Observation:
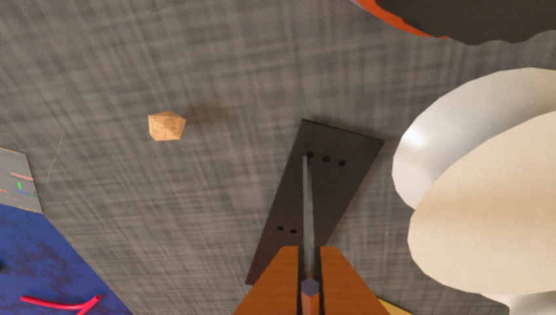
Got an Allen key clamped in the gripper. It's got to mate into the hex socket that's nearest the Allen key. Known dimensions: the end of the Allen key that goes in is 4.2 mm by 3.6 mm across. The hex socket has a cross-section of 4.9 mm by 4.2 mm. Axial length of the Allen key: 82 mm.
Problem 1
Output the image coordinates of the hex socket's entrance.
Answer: [310, 154]
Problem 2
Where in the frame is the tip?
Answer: [306, 158]
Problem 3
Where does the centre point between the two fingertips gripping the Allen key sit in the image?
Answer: [309, 249]
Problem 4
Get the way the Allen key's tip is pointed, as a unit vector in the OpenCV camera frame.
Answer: [0.07, -0.61, 0.79]
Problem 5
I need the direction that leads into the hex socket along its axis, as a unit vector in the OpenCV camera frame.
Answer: [0.07, -0.56, 0.82]
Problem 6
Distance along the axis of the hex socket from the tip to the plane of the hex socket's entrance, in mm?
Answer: 6.7 mm
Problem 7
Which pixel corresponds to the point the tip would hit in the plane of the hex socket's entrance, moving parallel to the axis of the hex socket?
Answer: [306, 150]
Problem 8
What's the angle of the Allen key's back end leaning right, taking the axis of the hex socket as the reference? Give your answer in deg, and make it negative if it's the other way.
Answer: 0
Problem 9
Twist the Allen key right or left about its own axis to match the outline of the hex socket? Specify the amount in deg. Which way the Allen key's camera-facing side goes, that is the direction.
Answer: Hard to tell from this view: somewhere between 5° left and 31° right. I'd look again from closer, or from another side.
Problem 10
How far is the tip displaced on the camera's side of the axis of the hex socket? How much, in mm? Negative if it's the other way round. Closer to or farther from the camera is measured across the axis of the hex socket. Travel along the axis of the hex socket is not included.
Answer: 2.4
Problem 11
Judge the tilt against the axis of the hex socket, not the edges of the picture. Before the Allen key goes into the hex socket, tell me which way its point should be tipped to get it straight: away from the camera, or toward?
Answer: Away
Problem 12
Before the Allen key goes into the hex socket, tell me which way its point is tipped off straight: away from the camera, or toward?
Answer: Toward
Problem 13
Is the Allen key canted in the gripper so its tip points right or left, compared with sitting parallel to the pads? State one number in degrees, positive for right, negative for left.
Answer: 0
